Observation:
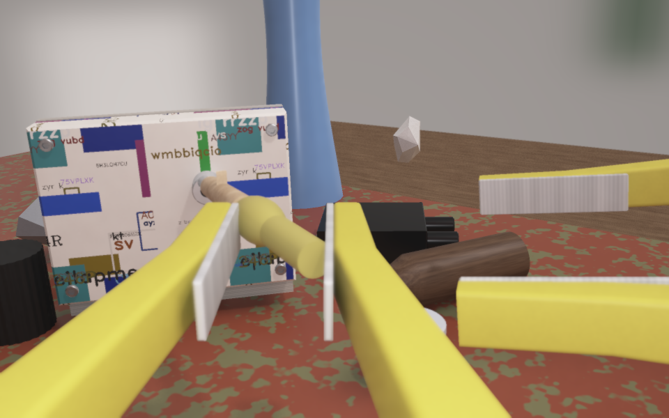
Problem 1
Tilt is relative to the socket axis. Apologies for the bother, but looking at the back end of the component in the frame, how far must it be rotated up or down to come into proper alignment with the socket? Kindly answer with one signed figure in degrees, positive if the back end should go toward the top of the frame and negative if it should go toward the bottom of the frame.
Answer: -2°
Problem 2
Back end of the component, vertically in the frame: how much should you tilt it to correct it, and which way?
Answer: 2°, down
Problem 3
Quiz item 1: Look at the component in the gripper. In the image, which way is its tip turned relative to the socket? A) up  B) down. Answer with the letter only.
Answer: B
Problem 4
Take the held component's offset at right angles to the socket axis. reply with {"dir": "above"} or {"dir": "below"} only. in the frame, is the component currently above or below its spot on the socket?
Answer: {"dir": "above"}
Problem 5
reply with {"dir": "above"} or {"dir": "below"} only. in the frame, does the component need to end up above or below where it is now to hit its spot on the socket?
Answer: {"dir": "below"}
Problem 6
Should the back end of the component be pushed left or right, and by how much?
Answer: Left, 17°
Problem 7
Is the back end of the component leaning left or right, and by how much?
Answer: Right, 17°
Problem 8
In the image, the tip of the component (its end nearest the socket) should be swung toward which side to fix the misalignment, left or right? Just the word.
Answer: right
